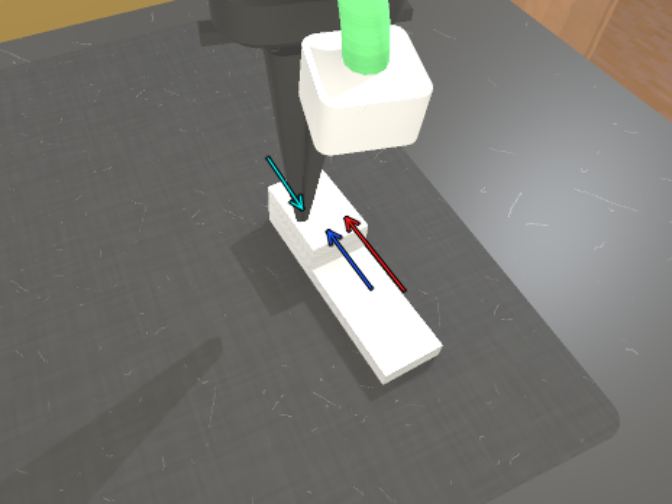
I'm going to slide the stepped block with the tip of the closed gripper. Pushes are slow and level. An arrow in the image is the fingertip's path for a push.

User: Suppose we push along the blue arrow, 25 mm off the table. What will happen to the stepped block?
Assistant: It slides along with almost no turn.
